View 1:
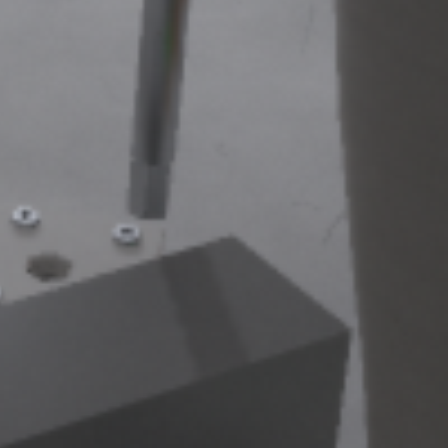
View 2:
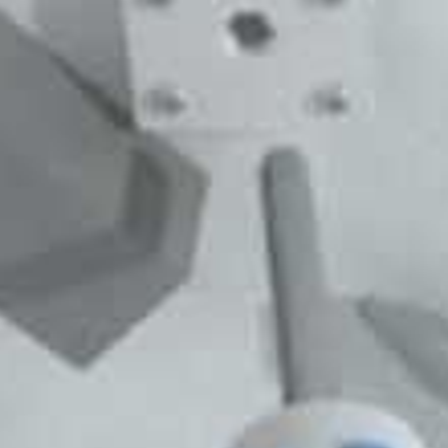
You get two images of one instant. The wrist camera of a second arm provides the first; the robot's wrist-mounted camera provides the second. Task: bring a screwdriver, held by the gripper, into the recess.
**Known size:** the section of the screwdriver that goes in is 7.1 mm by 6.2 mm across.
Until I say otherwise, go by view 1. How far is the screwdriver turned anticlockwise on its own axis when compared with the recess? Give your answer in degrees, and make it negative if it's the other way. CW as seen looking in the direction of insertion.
0

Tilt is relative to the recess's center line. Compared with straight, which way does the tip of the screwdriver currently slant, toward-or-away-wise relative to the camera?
Toward the camera

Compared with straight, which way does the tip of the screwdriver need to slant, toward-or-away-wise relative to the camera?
Away from the camera

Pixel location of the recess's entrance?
(49, 266)

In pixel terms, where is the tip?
(147, 213)

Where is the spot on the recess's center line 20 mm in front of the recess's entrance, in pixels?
(52, 163)

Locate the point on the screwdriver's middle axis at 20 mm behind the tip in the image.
(157, 98)

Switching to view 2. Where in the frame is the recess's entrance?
(248, 35)

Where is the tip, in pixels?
(283, 163)

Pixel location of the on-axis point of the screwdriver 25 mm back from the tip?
(296, 271)

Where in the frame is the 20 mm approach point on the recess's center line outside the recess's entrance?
(233, 109)

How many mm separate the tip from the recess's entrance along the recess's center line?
10.4 mm

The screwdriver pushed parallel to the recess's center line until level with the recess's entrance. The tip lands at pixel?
(288, 124)

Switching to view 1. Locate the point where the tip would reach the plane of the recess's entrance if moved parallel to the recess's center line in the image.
(144, 265)
